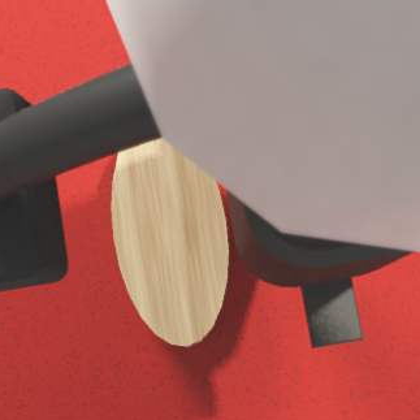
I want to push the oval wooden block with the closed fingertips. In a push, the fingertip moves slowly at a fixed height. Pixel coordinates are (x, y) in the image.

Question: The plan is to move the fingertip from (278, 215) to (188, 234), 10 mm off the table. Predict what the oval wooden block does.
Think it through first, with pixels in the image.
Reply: In the image, it goes mostly left.
The center of mass is at (171, 235).
The push's line passes through the center of mass.
Pushing left, through the center of mass, slides it with almost no turn.
Answer: It slides along with almost no turn.
